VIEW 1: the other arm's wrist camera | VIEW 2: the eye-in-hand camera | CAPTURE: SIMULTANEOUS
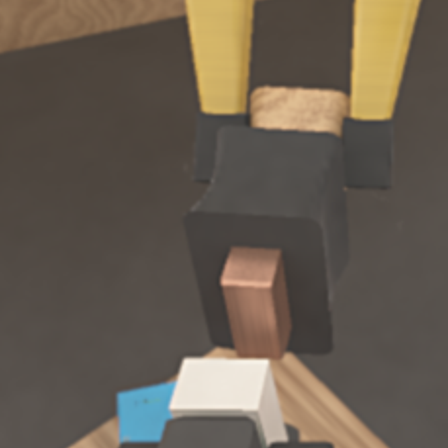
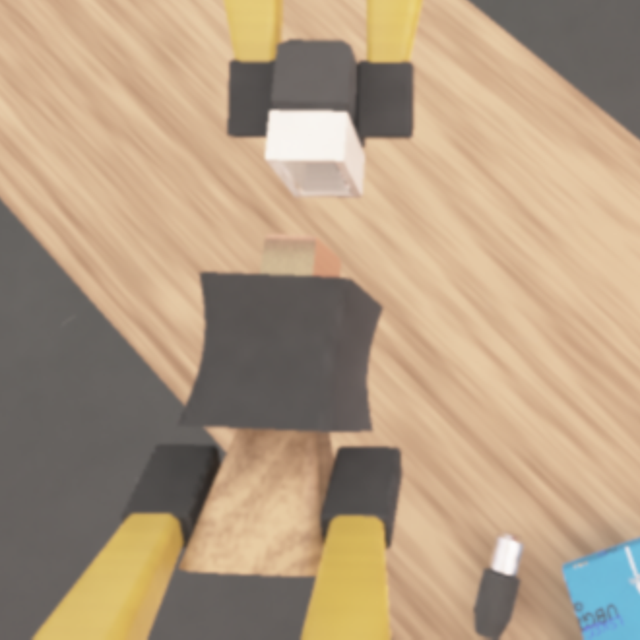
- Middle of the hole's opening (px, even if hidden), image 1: [240, 406]
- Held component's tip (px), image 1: [253, 323]
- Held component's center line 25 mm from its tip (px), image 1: [281, 222]
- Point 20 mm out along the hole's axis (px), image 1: [262, 312]
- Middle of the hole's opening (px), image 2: [317, 179]
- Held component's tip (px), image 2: [305, 247]
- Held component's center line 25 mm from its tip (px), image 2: [289, 391]
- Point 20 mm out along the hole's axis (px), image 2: [308, 285]
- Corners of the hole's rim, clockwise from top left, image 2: [280, 162], [333, 163], [350, 195], [303, 194]
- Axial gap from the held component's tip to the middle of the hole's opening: 14 mm
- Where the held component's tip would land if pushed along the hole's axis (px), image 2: [311, 173]
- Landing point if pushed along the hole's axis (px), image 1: [236, 390]

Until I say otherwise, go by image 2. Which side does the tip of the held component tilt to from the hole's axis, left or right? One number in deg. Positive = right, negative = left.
2

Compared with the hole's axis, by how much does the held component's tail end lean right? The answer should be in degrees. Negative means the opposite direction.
-2

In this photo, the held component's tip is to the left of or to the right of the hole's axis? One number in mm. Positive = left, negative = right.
1

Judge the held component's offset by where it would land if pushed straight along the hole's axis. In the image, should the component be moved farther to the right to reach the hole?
Yes

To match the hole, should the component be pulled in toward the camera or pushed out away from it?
Pushed out

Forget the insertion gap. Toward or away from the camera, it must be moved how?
Away from the camera

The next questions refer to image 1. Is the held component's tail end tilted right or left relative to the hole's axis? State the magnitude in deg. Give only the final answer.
2 degrees right
